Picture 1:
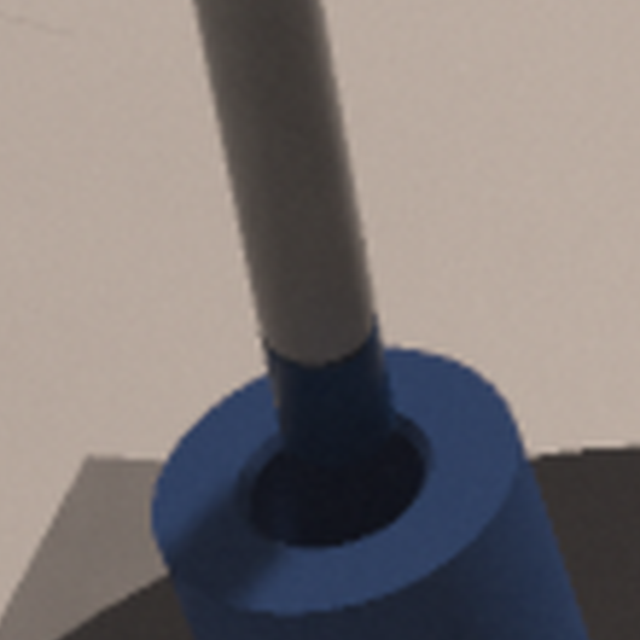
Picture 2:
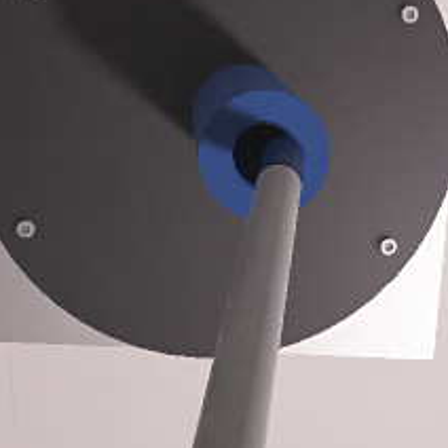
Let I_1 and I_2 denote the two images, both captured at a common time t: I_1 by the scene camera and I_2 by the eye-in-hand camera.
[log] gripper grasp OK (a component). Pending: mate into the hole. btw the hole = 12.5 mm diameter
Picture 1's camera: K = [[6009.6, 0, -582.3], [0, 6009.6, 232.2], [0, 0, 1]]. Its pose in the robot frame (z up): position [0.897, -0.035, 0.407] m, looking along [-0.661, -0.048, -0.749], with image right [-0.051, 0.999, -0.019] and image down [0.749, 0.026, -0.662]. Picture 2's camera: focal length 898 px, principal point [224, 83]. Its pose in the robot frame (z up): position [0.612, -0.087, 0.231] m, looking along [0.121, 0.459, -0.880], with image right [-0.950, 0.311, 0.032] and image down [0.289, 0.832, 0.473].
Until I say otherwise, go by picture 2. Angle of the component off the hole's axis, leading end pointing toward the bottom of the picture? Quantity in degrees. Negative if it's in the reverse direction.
-12.3

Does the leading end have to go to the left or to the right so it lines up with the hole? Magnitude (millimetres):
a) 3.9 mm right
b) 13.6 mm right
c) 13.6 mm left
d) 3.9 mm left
d

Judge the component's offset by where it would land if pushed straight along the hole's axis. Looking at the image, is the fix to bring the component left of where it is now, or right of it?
The fix is to bring it left.

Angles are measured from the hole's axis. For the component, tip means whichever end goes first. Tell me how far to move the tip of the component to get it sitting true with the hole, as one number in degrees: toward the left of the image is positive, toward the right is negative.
11.4°

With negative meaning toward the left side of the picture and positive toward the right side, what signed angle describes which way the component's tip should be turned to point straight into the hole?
-11.4°
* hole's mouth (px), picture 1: [333, 477]
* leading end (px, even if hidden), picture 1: [338, 426]
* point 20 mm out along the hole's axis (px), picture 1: [257, 267]
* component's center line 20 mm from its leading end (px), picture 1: [308, 266]
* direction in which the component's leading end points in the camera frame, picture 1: [0.22, 0.57, 0.79]
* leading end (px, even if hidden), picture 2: [284, 153]
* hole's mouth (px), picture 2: [264, 155]
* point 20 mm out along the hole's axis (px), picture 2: [276, 178]
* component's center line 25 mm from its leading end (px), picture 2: [273, 212]
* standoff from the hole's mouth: 1.0 mm
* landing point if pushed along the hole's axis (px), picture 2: [284, 152]
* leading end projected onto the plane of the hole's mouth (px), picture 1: [342, 437]

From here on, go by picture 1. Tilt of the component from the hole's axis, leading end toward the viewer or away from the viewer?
away

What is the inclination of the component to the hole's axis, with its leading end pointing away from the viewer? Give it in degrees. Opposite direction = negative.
16.2
